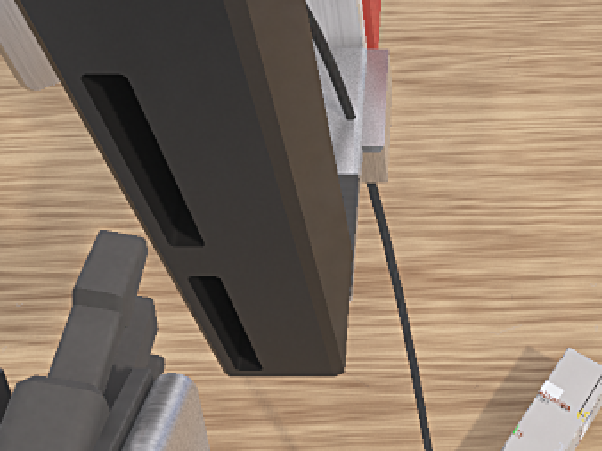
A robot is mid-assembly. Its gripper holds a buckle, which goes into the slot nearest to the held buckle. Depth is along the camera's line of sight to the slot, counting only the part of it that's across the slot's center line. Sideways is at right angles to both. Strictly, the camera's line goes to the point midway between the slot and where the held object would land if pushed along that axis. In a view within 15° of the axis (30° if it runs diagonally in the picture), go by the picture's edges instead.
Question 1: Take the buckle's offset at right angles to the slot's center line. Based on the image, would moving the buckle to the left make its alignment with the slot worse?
No
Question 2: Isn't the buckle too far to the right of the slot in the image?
Yes
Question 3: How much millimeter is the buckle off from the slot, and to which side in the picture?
2 mm to the right
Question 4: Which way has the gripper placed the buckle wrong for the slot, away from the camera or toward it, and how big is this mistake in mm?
Toward the camera, 3 mm.
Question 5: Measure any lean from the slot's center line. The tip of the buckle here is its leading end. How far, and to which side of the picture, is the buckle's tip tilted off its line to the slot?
5° to the right
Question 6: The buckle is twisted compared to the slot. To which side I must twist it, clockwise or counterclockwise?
Counterclockwise
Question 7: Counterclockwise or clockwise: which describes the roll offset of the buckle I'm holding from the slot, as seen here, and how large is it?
Clockwise, 13°.
